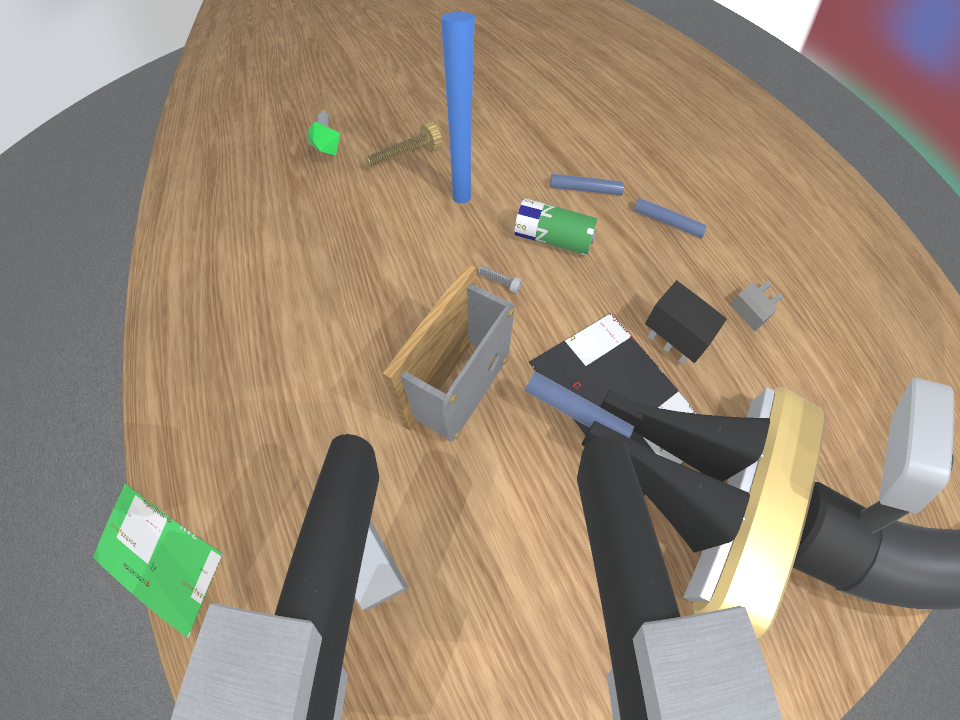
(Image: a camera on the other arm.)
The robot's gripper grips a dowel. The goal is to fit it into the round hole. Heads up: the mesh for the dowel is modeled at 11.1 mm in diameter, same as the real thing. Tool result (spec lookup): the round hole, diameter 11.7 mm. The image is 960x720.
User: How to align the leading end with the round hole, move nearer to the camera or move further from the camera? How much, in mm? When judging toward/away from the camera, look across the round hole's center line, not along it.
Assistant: Hard to tell from this view: probably between 5.0 mm nearer and 5.0 mm further. I'd look again from closer, or from another side.

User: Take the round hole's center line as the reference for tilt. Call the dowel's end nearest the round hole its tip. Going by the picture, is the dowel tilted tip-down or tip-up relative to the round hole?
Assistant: tip-up

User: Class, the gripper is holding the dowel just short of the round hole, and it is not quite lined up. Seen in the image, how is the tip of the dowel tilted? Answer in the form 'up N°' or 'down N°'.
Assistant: up 1.6°
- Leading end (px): x=529, y=381
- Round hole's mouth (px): x=494, y=362
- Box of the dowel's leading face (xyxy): [524, 371, 535, 391]
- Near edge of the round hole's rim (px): x=492, y=361
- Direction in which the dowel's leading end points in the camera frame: [-0.86, -0.48, 0.18]
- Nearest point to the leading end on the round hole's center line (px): x=529, y=381
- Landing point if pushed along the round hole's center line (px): x=494, y=362
